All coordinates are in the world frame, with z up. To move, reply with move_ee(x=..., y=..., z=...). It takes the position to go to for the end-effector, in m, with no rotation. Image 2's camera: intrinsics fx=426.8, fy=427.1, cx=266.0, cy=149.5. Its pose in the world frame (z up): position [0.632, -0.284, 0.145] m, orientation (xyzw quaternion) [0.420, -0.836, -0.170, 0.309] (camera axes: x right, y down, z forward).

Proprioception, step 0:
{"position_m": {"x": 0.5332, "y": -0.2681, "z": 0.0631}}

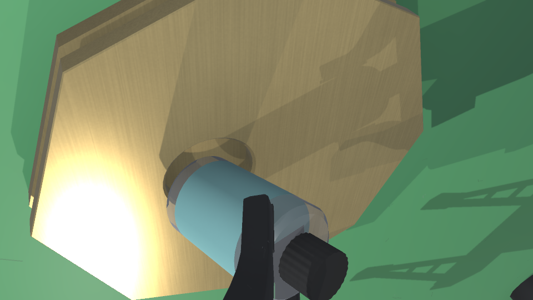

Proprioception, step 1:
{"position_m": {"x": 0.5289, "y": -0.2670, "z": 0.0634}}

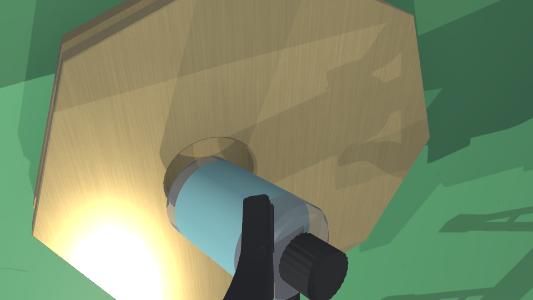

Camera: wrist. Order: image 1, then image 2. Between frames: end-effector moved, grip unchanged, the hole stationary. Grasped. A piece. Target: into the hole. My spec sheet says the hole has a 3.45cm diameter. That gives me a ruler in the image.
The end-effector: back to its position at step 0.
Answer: move_ee(x=0.5332, y=-0.2681, z=0.0631)

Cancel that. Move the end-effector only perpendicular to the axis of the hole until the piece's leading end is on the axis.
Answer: move_ee(x=0.5278, y=-0.2730, z=0.0634)
